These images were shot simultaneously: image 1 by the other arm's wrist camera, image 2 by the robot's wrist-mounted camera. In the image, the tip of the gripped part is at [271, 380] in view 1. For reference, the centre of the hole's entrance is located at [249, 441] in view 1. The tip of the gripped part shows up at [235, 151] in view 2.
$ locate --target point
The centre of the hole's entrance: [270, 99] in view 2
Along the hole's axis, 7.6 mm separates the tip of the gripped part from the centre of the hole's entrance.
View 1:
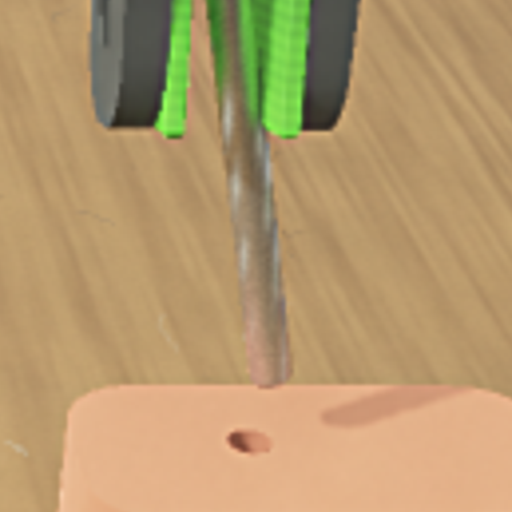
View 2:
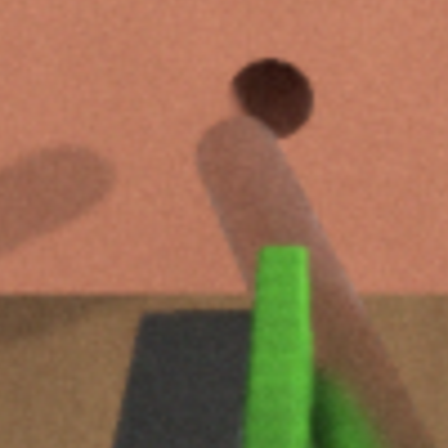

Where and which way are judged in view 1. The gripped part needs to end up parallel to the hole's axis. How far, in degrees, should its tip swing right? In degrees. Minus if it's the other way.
-14
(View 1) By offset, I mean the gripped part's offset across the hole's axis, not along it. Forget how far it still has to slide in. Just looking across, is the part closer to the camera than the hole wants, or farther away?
farther away
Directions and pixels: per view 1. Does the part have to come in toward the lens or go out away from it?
in
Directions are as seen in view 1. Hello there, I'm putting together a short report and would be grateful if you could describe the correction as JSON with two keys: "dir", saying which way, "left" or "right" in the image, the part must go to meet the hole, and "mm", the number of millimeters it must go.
{"dir": "left", "mm": 1.4}
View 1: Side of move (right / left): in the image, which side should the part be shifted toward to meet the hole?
Left
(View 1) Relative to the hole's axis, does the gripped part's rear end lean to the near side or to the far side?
Near side
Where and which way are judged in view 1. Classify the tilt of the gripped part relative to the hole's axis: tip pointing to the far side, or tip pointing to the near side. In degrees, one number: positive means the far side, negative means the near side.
2
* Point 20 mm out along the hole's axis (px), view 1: [274, 283]
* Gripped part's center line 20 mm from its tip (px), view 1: [253, 219]
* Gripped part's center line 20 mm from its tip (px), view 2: [301, 292]
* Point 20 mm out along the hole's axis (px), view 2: [249, 218]
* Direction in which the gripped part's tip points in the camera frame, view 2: [-0.32, -0.30, 0.90]
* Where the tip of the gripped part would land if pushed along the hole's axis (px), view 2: [243, 109]
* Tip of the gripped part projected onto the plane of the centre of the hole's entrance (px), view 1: [262, 438]
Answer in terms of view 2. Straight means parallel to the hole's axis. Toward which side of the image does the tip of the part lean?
Left
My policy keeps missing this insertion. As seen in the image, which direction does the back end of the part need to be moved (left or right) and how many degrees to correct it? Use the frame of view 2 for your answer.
Left, 14 degrees
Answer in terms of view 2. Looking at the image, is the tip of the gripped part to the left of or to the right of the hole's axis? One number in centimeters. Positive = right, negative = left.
-0.15
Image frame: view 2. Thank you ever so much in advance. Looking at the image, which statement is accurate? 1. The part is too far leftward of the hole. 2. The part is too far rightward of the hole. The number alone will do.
1
